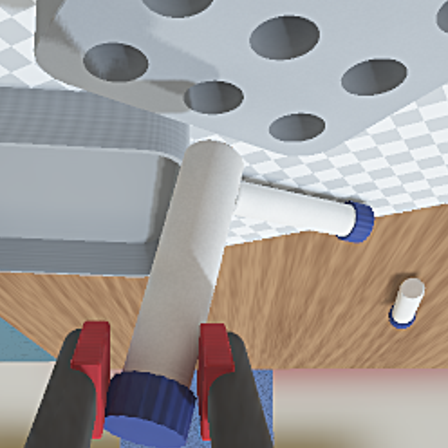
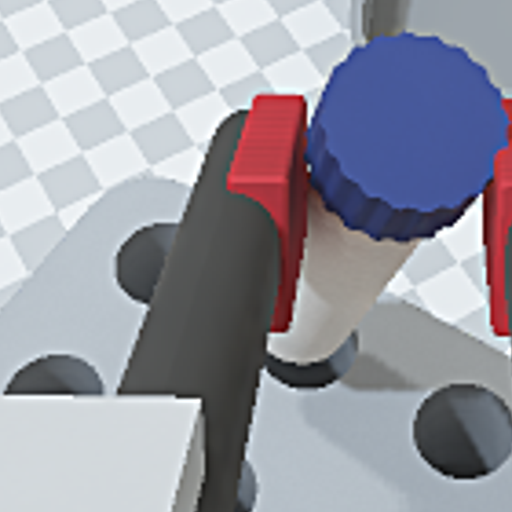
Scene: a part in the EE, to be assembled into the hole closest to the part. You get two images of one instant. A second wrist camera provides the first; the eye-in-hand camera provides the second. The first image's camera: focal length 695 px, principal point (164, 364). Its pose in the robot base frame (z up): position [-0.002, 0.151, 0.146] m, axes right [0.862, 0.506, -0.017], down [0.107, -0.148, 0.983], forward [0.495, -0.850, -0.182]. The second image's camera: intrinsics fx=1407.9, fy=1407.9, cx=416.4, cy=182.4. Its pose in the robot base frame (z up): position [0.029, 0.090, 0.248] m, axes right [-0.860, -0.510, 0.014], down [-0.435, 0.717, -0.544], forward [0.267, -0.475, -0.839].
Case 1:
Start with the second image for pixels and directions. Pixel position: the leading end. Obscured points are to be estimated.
(300, 313)
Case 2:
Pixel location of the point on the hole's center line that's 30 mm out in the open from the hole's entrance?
(298, 251)
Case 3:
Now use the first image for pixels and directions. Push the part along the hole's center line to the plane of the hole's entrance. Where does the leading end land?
(214, 87)
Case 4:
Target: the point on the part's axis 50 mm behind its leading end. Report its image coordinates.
(169, 329)
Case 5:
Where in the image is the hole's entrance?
(213, 98)
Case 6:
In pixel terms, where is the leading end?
(214, 158)
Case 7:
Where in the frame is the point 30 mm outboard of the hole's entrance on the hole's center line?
(212, 203)
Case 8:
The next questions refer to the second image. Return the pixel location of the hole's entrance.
(308, 344)
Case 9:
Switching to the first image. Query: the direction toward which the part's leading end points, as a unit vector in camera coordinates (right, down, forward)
[0.23, -0.90, 0.38]
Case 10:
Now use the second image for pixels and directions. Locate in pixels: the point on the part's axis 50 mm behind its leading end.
(366, 203)
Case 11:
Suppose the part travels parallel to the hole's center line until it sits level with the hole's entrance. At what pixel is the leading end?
(307, 371)
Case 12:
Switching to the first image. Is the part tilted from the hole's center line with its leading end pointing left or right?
Right
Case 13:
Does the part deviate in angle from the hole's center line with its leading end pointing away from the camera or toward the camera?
Away
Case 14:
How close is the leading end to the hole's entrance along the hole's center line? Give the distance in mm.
20 mm
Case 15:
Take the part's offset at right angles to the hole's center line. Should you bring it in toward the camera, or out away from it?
Out away from it
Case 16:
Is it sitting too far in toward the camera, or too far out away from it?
Too far in toward the camera
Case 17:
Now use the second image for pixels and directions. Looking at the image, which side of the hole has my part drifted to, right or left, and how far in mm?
Left, 1 mm
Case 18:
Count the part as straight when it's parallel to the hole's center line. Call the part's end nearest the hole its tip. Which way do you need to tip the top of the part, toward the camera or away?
away
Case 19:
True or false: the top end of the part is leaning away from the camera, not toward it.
False
